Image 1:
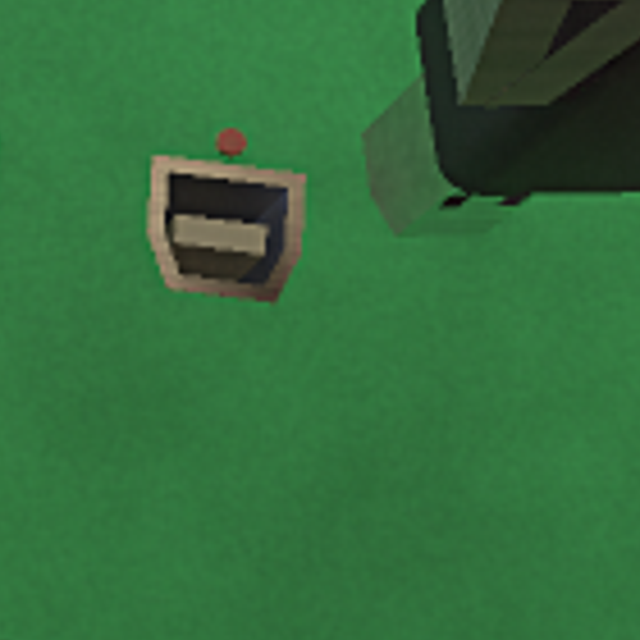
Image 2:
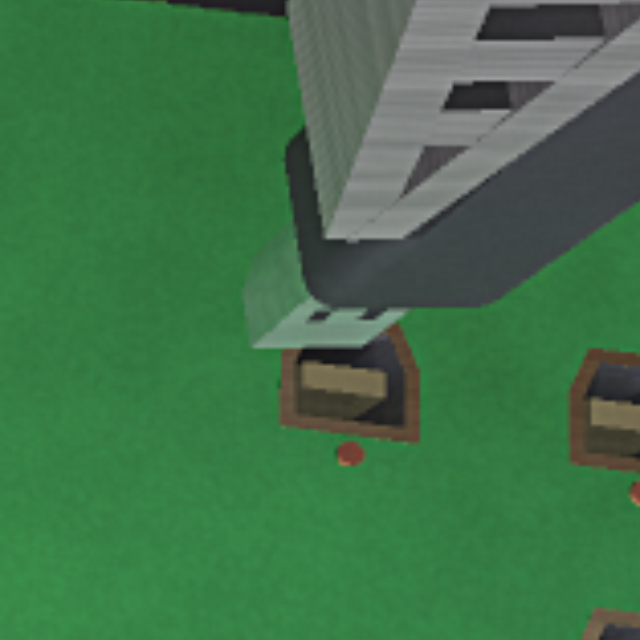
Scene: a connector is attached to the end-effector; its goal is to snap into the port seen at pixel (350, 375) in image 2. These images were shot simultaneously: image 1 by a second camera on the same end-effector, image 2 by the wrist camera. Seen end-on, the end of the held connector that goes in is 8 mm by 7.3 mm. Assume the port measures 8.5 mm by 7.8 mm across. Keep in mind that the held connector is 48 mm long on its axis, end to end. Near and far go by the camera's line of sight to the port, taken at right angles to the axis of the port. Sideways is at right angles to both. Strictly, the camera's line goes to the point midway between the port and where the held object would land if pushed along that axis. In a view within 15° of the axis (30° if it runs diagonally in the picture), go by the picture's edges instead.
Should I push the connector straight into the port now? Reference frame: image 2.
Not yet. Twist the connector 9.5° clockwise, as seen from its back end. Move the connector 7 mm toward the bottom of the picture and 6 mm further from the camera. Then guide it straight in.
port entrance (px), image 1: (224, 229)
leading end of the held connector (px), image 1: (429, 185)
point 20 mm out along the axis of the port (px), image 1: (353, 92)
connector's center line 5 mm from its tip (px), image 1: (469, 150)
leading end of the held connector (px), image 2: (297, 302)
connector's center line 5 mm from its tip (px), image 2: (333, 270)
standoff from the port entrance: 10 mm
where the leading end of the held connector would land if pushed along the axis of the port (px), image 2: (232, 359)
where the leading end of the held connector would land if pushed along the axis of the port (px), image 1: (356, 248)

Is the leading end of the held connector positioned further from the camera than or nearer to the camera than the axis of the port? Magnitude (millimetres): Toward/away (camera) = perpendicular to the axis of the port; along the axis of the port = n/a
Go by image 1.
6 mm further

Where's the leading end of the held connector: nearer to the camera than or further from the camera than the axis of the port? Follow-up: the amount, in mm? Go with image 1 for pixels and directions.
6 mm further
